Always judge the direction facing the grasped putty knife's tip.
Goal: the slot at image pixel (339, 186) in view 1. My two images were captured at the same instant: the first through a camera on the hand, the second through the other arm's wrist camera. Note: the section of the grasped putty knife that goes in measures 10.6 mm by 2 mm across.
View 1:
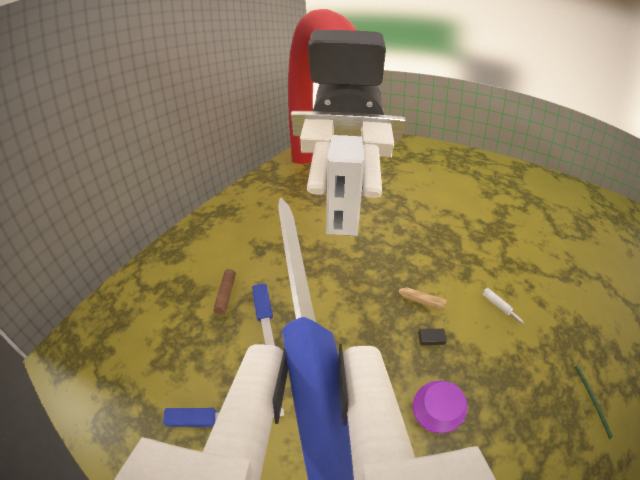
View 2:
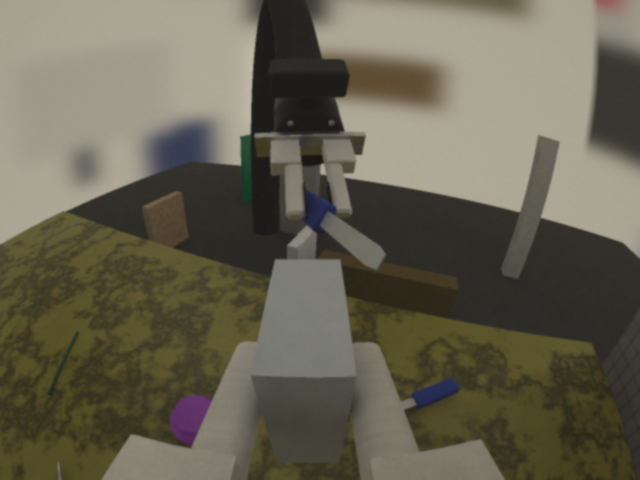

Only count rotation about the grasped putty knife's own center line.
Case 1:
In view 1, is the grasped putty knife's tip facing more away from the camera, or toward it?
away
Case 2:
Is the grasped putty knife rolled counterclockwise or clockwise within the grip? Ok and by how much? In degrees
clockwise, 31 deg
